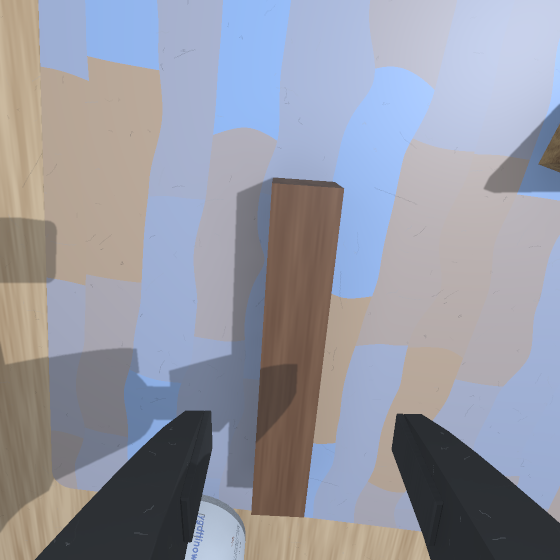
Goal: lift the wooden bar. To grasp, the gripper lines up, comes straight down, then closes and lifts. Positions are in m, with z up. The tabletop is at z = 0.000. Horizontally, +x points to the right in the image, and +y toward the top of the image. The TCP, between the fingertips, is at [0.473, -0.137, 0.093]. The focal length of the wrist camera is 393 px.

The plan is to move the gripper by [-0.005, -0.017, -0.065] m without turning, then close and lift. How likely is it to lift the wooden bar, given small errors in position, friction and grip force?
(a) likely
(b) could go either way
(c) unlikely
b

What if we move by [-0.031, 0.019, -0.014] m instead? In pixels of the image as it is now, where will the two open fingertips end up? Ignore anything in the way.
[129, 357] and [301, 360]

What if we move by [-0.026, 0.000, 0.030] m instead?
[95, 506] and [326, 509]
